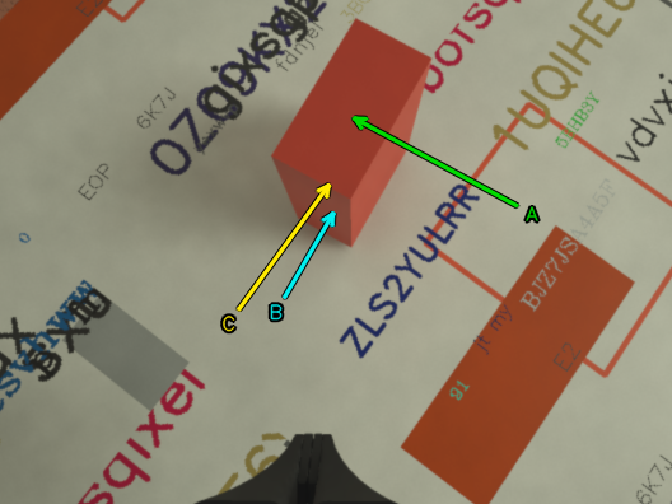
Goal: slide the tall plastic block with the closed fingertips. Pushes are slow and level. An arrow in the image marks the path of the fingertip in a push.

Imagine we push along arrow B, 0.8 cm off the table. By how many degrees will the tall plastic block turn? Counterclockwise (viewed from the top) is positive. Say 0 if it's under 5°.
0
